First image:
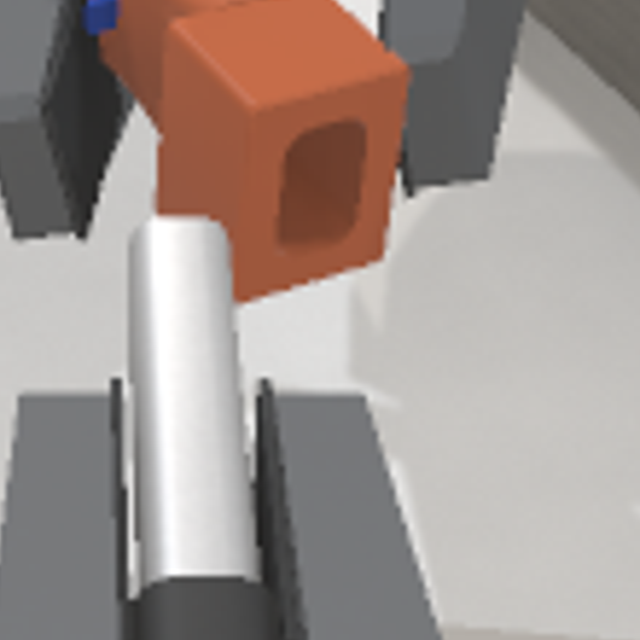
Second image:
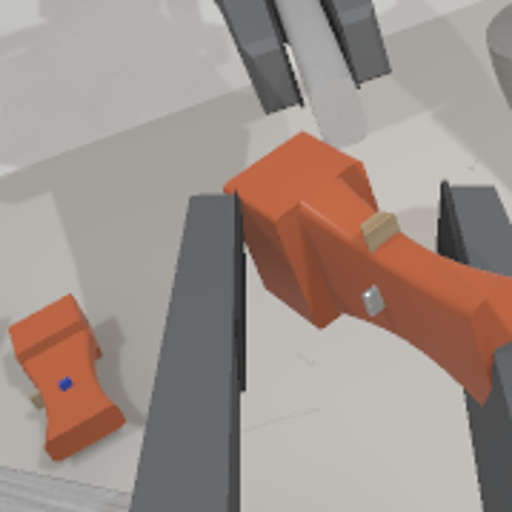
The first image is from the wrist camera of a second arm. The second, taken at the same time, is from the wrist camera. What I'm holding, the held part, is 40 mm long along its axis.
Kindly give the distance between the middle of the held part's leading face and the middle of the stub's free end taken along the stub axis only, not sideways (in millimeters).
14 mm
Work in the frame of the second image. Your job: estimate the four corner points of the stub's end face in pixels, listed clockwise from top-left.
(306, 88), (351, 73), (371, 138), (327, 153)
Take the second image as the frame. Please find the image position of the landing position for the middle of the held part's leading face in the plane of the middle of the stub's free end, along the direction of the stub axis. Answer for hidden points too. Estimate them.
(268, 153)
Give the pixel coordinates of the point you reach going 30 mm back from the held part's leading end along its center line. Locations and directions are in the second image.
(443, 313)
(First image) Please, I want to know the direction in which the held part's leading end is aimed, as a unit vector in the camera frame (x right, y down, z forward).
[0.44, 0.56, -0.70]
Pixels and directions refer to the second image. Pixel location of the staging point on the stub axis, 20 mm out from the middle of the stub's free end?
(372, 198)
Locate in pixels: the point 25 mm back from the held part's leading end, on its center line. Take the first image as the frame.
(152, 13)
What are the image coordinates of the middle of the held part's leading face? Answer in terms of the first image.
(321, 189)
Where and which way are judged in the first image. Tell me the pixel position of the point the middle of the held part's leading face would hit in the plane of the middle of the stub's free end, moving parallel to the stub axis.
(339, 312)
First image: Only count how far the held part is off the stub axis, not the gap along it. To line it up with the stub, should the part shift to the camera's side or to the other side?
the camera's side
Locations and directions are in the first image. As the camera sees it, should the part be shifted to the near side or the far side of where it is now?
the near side
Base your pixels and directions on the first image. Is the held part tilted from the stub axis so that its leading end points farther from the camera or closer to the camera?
Farther
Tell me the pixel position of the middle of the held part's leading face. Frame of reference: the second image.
(284, 211)
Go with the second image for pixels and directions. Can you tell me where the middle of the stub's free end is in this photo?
(339, 113)
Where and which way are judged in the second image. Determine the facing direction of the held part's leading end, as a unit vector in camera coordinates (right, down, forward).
[-0.56, -0.28, 0.78]
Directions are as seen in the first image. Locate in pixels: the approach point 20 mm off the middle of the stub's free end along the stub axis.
(166, 110)
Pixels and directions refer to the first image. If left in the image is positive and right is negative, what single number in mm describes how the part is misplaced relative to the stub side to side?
-10 mm
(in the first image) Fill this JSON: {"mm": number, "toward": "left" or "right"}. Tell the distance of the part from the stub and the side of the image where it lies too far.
{"mm": 10, "toward": "right"}
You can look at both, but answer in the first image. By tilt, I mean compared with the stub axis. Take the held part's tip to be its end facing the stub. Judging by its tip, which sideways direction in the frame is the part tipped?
Right
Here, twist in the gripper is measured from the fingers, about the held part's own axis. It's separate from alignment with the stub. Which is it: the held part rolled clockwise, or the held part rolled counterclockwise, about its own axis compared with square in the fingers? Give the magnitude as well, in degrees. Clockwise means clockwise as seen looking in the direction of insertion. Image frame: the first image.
Counterclockwise, 20 degrees
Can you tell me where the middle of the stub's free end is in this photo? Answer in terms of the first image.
(177, 284)
